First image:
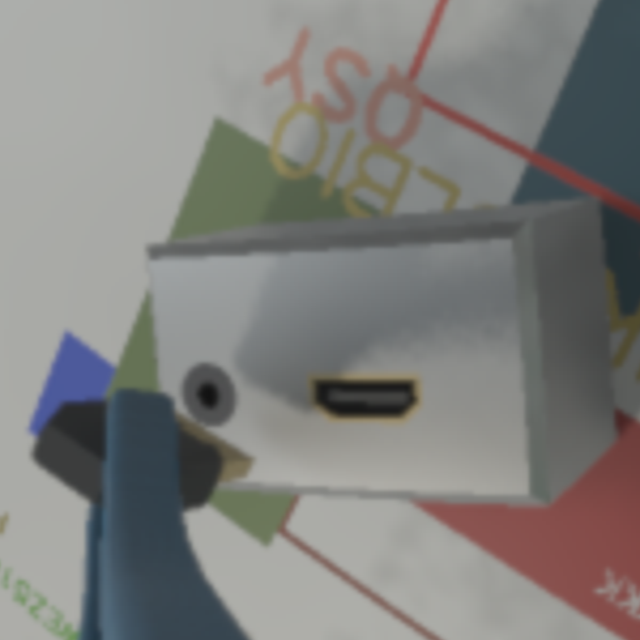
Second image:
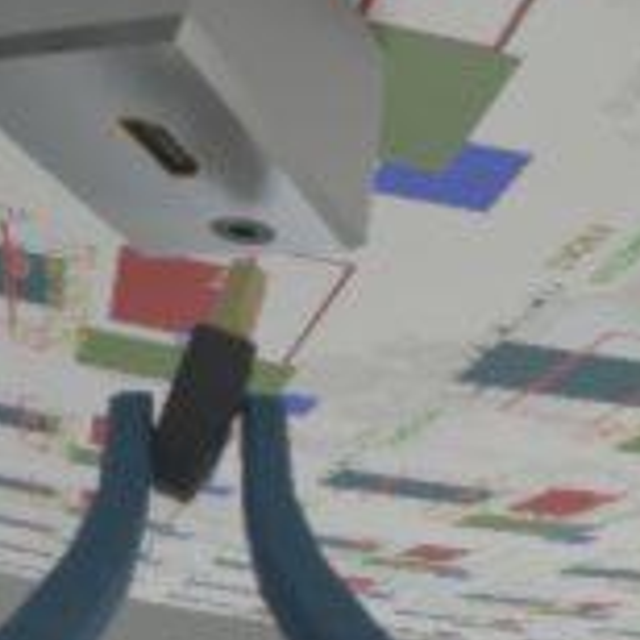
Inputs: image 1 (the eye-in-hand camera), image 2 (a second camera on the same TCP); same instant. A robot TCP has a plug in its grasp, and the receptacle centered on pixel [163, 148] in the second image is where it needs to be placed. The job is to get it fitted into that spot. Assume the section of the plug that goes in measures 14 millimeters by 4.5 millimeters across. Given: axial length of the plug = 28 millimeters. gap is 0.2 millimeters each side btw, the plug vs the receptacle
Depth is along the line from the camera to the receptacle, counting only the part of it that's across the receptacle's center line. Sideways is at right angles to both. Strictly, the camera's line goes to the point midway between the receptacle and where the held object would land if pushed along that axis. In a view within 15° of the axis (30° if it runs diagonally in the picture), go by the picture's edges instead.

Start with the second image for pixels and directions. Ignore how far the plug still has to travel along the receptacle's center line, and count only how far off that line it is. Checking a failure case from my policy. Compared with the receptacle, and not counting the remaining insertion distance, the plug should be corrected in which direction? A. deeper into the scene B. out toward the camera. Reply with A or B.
B
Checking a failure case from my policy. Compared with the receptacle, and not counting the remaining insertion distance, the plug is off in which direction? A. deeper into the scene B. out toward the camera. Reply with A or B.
A
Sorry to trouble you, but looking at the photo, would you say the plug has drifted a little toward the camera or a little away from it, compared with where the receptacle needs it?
away
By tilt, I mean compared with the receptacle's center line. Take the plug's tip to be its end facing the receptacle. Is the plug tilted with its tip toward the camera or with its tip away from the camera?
It's tilted 3° with its tip toward the camera.
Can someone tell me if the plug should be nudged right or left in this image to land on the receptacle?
It should be nudged left.
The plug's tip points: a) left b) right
b
